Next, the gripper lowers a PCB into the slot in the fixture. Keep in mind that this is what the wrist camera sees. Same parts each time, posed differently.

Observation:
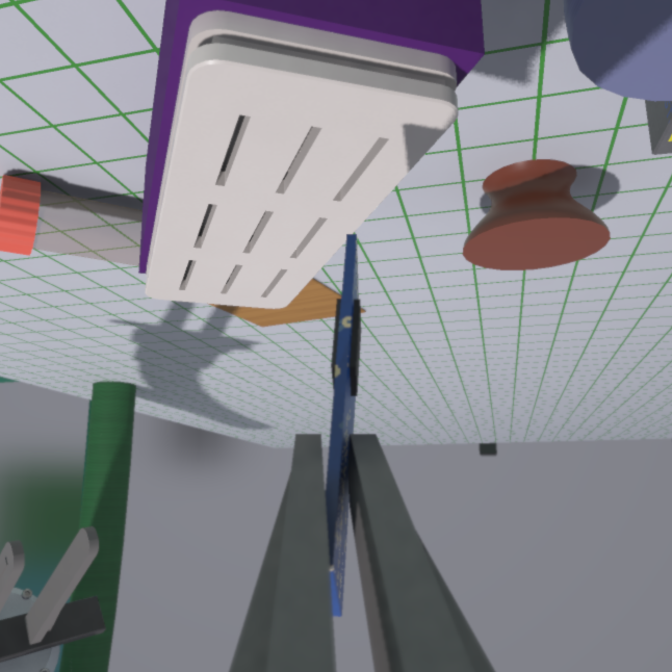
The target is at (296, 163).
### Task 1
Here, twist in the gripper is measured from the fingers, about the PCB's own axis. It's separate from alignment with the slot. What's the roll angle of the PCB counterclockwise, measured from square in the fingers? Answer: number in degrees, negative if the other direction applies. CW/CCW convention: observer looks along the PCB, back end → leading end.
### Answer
4

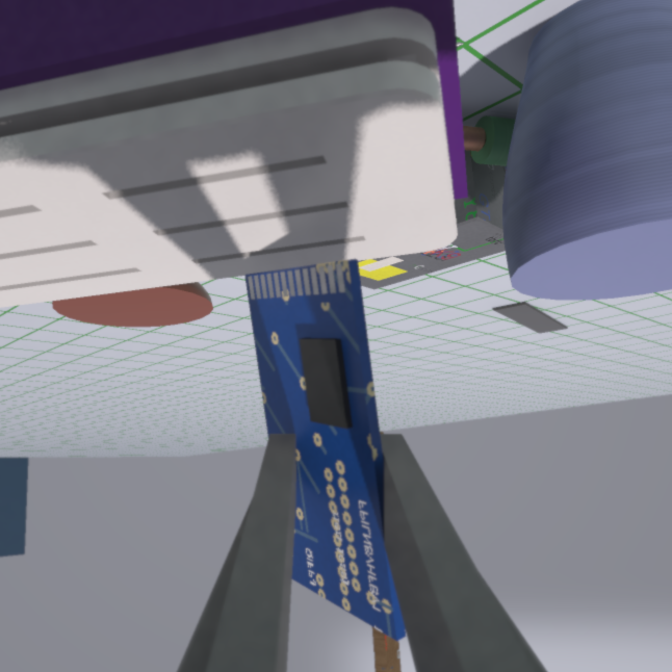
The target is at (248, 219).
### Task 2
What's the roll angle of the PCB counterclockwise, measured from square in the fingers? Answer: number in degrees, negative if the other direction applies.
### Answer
-33

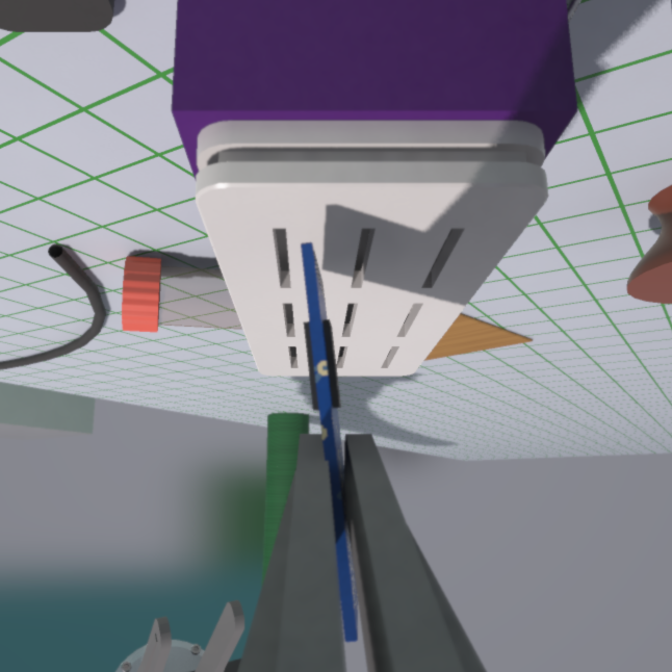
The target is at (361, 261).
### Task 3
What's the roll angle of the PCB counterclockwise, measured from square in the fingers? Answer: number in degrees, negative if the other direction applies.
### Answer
4

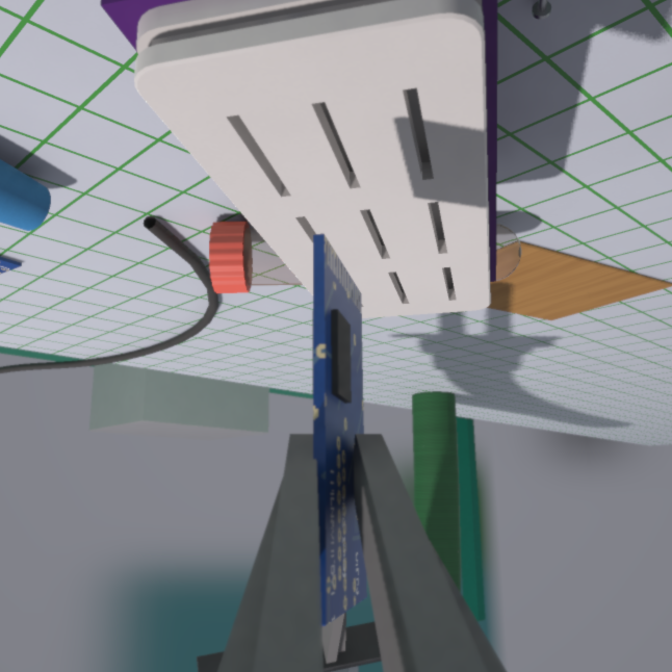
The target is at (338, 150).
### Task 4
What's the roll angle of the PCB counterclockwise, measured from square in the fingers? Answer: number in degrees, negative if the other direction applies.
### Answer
15

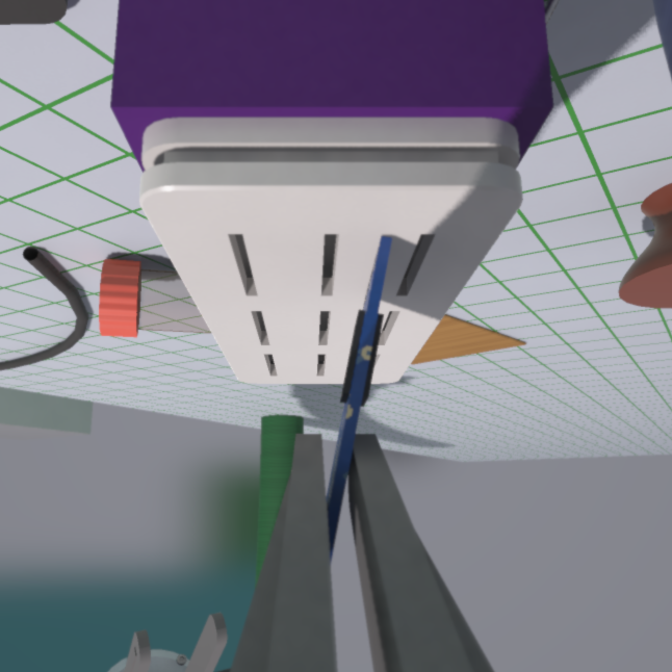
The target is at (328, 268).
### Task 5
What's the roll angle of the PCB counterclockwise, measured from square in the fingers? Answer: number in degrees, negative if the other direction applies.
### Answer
0

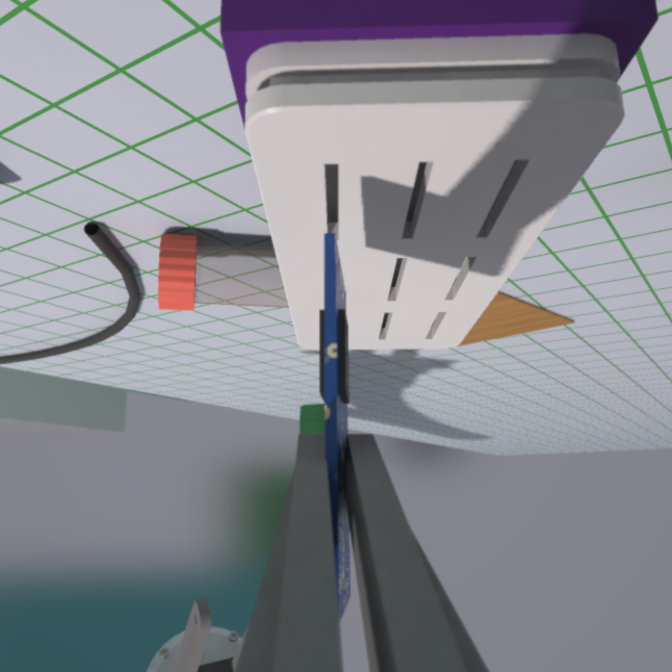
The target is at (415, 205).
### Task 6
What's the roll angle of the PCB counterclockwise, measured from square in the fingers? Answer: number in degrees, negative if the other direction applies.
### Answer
6

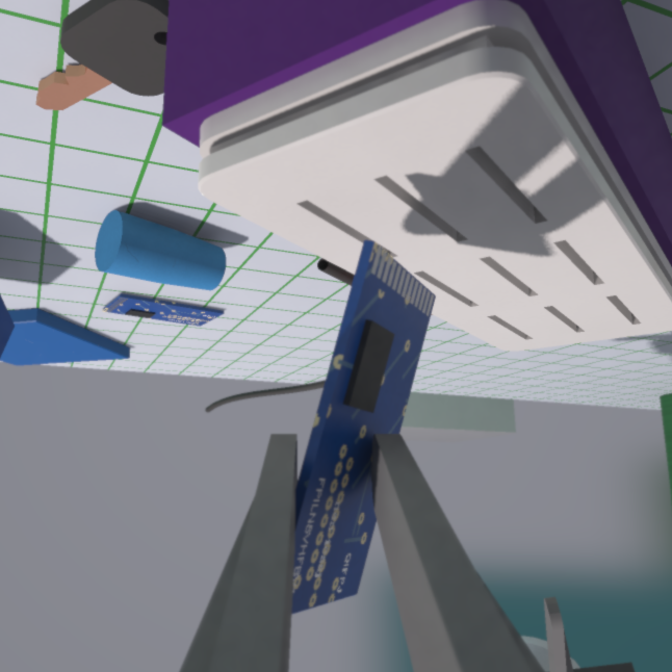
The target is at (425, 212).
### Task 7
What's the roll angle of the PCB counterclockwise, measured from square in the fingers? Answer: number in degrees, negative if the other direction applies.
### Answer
28

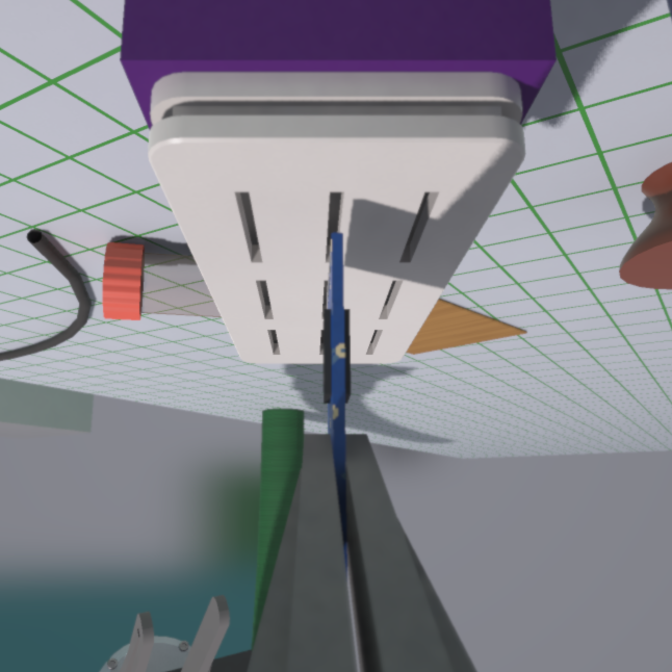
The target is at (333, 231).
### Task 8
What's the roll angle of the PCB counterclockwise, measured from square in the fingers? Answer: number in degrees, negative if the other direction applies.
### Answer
0
